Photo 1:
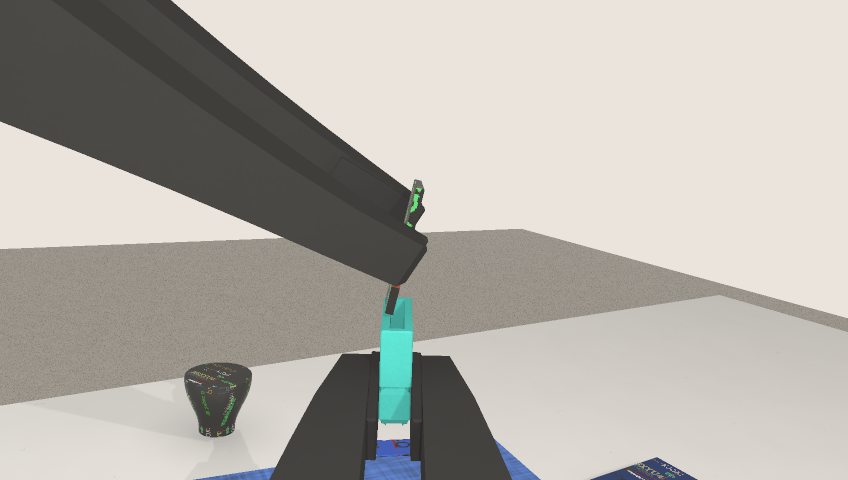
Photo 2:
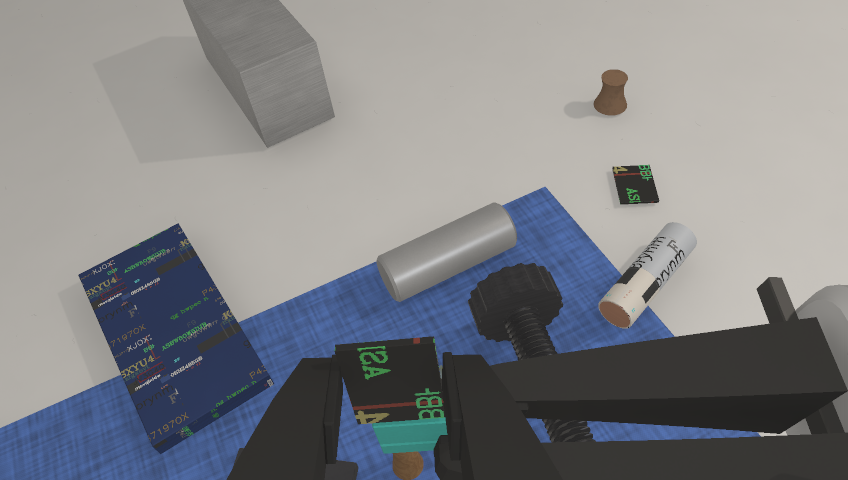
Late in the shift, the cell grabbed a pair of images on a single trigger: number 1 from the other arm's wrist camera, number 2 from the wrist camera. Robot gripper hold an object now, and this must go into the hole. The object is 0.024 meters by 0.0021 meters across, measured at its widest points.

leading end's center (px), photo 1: (389, 301)
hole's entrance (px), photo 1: (397, 312)
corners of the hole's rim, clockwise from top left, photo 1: (391, 298), (404, 299), (404, 328), (389, 328)
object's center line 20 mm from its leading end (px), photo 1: (408, 228)
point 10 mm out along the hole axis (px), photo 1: (398, 274)
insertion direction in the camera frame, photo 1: [-0.04, 0.98, 0.19]
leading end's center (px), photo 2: (401, 418)
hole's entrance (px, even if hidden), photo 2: (425, 410)
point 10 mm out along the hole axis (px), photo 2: (422, 395)
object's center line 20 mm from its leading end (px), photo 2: (391, 373)
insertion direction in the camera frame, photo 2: [0.09, 0.58, 0.81]
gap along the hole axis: 1 mm
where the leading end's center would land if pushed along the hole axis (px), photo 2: (402, 419)
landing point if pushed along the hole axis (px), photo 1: (389, 305)
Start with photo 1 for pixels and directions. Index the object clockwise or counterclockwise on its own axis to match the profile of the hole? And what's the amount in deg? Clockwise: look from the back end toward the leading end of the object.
0 degrees
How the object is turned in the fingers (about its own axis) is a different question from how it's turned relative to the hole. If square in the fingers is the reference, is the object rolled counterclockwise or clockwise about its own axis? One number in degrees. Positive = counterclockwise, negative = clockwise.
-2
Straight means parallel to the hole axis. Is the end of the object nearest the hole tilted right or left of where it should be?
left
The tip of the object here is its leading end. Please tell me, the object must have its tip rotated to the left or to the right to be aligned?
To the right.
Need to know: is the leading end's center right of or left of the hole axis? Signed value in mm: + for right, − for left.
-2
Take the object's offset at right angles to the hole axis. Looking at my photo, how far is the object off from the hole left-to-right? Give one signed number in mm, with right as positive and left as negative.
-2 mm
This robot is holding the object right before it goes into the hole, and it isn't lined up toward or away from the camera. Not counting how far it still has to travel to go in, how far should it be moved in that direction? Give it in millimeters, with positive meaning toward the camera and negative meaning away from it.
+6 mm
